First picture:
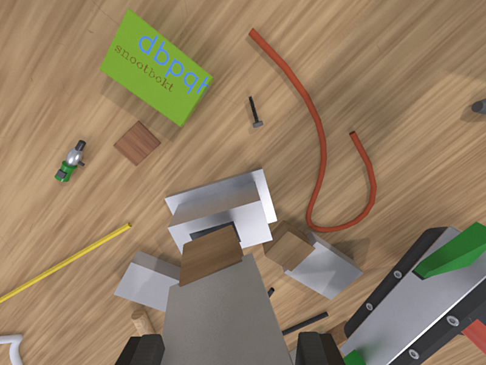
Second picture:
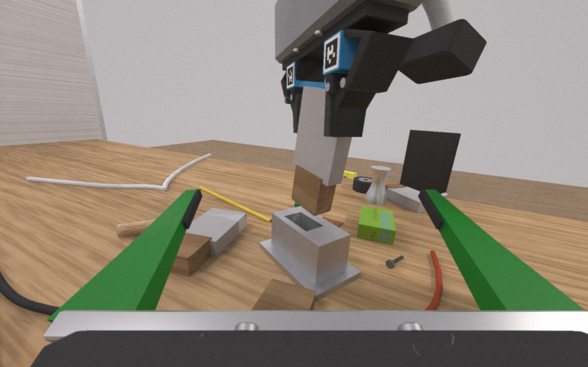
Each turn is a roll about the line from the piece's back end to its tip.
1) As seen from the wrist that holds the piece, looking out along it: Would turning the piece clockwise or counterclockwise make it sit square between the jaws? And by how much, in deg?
17 deg clockwise

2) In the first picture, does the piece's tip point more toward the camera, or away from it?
Away

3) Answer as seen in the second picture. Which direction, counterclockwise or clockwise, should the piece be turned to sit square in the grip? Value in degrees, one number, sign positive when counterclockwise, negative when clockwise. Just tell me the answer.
-17
